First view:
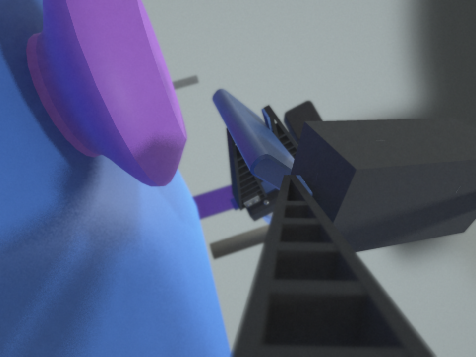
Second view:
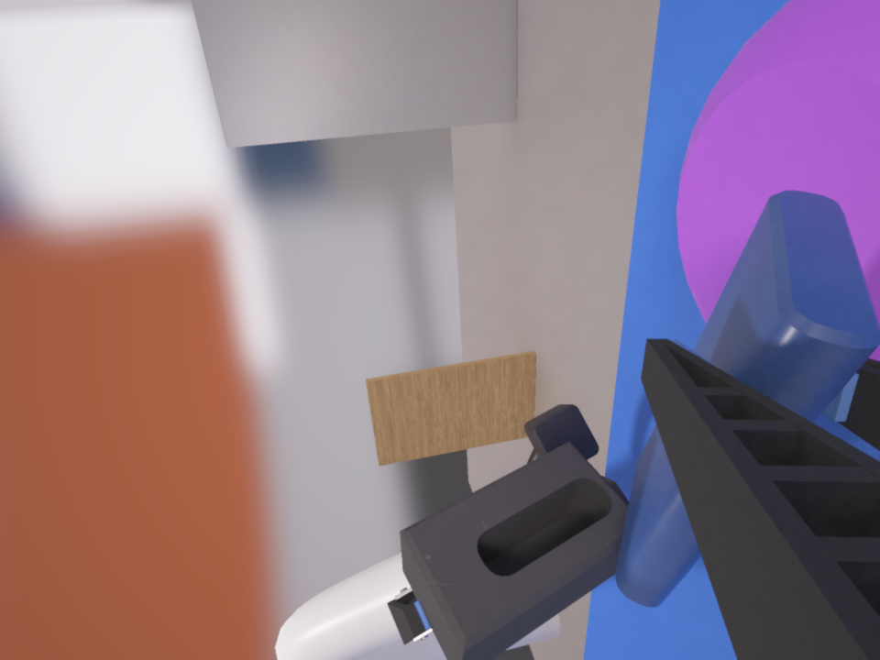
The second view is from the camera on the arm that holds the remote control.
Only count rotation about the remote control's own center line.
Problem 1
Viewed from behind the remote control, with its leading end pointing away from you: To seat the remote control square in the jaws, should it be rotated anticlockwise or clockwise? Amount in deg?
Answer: 25° anticlockwise
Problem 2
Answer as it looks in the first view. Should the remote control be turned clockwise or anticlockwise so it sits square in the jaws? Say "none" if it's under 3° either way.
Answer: Clockwise
